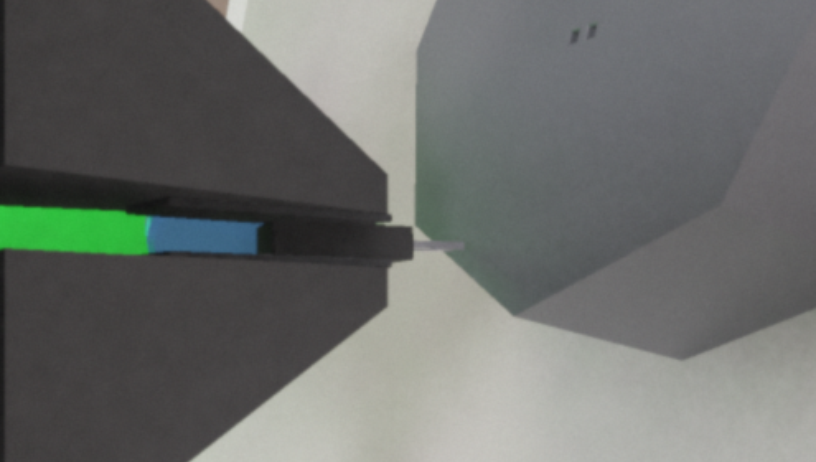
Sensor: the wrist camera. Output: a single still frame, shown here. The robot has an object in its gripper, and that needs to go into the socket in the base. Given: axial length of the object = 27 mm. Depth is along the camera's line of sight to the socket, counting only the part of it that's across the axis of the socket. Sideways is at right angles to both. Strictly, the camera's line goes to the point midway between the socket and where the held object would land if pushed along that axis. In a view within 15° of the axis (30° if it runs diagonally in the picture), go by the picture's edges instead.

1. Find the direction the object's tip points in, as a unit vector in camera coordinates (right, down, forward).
[0.87, 0.00, 0.49]

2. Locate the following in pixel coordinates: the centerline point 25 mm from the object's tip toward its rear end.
(279, 241)

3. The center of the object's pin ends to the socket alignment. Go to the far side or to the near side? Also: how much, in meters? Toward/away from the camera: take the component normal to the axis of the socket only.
near side, 0.0069 m

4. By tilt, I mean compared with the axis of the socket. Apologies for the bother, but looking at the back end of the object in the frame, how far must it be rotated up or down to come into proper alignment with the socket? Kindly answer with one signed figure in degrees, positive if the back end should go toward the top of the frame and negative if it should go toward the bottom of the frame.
+14°

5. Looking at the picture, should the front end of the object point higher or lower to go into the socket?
lower

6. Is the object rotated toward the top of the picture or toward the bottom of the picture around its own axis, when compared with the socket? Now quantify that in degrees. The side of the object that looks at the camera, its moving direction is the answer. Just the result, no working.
up, 3°

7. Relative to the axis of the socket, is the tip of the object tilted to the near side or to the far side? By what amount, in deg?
near side, 1°

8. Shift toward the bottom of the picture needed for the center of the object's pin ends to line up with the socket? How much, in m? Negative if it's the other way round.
-0.0322

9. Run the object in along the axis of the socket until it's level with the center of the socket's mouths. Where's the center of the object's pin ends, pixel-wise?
(468, 250)

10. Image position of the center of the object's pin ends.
(456, 247)

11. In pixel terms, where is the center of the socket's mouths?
(582, 33)
